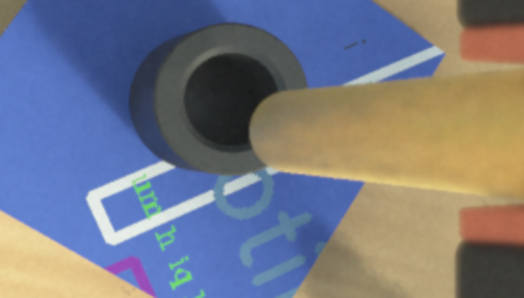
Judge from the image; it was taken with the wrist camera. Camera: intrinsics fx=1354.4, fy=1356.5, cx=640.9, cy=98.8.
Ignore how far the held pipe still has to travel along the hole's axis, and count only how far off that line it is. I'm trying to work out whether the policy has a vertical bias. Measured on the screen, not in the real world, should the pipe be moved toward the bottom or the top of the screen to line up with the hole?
Top
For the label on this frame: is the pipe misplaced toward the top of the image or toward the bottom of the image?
Bottom
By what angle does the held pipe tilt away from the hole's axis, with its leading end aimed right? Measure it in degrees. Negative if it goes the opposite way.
0
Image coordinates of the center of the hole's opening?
[233, 99]
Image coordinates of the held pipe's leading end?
[290, 131]
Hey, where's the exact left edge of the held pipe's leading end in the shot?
[249, 131]
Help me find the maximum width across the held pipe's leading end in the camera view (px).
82 px
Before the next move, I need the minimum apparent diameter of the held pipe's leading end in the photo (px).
81 px
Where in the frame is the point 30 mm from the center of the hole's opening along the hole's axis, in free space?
[280, 95]
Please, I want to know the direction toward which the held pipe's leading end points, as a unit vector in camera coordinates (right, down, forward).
[-0.48, 0.02, 0.88]
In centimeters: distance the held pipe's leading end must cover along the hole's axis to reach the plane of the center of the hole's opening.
Hard to tell from nearly end-on: probably 0.60 to 2.90 cm. A side view would help.
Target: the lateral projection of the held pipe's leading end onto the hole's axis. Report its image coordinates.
[265, 96]
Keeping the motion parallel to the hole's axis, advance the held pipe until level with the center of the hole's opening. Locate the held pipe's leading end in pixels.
[257, 131]
